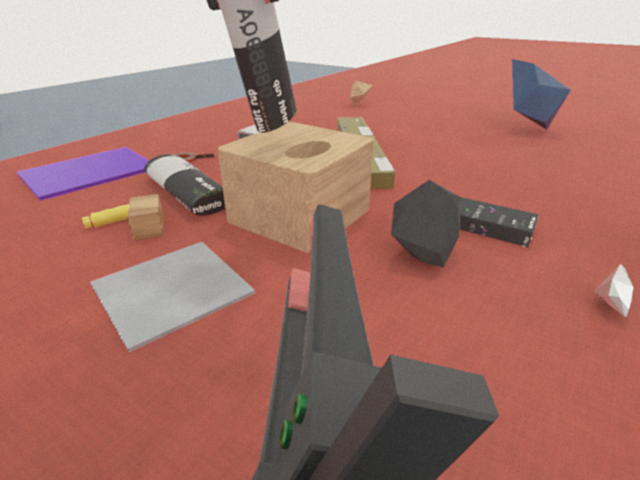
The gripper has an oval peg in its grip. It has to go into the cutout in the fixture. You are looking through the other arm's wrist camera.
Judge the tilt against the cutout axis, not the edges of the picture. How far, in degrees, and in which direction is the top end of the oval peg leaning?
10° to the left
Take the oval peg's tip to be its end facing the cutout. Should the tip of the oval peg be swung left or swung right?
It should be swung left.
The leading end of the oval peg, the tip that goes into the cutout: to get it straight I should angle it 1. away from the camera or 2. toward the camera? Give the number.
2
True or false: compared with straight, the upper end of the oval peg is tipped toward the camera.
True
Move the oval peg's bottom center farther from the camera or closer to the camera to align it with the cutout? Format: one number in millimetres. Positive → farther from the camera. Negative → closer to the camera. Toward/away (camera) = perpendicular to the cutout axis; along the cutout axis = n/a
-7.5
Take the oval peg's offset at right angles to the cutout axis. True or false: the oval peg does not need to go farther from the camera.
True
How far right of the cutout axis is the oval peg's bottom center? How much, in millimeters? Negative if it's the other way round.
-18.7
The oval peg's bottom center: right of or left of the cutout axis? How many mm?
left, 18.7 mm
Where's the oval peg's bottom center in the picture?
(277, 120)
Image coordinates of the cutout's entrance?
(308, 149)
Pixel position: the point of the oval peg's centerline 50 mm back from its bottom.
(255, 35)
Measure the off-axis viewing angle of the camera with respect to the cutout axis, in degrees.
71°
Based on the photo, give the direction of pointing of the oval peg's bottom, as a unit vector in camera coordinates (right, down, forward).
[0.16, 0.71, 0.69]
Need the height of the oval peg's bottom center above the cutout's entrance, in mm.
16.1 mm
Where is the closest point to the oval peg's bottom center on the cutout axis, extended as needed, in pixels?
(308, 123)
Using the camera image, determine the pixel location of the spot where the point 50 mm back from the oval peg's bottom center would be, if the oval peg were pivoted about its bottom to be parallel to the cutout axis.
(272, 29)
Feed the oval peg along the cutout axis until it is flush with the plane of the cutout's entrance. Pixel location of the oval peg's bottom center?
(278, 146)
